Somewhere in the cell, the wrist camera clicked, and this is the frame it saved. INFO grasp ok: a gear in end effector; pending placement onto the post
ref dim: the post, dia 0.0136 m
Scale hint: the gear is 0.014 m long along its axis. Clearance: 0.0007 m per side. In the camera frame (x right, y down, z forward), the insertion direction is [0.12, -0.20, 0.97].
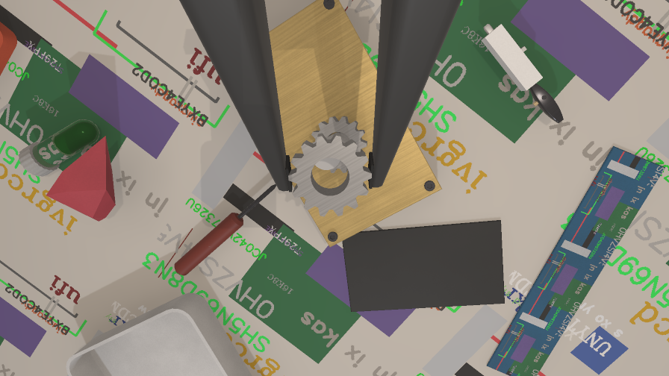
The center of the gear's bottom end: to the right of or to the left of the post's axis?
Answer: right
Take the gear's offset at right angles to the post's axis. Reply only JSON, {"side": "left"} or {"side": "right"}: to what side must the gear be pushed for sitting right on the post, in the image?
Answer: {"side": "left"}
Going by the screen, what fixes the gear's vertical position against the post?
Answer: Bring it higher
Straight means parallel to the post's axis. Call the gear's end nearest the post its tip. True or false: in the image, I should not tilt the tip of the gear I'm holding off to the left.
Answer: True
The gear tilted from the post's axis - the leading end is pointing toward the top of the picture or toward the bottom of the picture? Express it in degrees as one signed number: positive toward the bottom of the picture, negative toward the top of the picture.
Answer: -1
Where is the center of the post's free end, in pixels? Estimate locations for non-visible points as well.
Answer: [326, 155]
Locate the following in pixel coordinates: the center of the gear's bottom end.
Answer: [329, 170]
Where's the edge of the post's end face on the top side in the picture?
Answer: [325, 140]
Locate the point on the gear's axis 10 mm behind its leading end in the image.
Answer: [330, 175]
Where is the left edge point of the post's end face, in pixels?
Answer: [311, 154]
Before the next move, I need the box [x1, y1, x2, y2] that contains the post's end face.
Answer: [311, 140, 340, 170]
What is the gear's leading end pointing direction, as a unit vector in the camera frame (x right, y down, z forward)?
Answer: [-0.02, -0.22, 0.97]
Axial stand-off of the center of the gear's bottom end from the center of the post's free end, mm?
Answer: Hard to tell when looking along the axis: probably 0 to 20 mm. A side view would settle it.
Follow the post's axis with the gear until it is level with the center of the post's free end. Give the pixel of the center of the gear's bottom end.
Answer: [333, 166]
